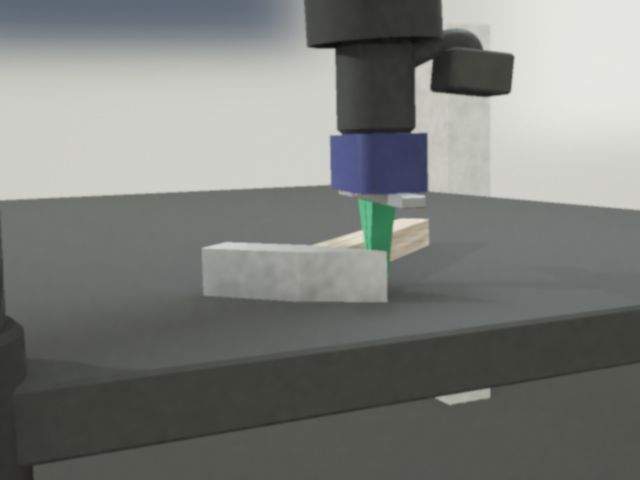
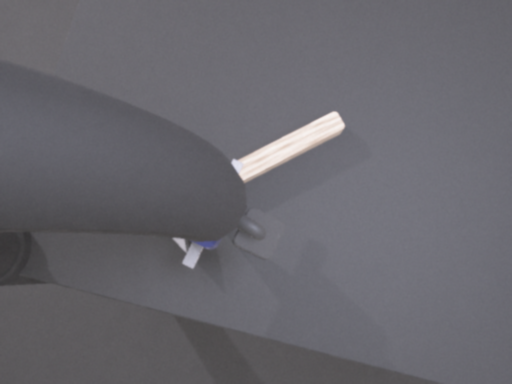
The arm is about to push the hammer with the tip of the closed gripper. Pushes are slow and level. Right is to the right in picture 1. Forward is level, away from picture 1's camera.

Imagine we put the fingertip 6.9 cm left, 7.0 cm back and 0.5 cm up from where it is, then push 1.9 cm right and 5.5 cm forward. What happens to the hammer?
It slides along with almost no turn.
